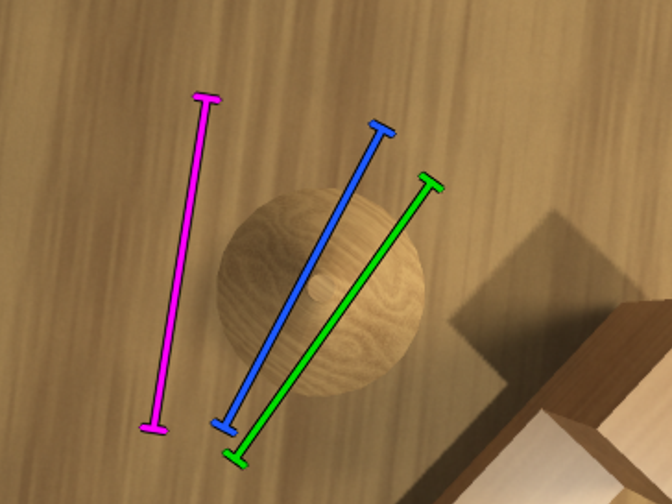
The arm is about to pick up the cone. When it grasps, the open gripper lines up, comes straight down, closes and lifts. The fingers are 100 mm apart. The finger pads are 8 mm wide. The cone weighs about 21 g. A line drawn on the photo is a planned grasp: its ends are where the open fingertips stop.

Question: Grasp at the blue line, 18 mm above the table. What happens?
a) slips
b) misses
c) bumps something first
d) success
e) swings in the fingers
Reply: a
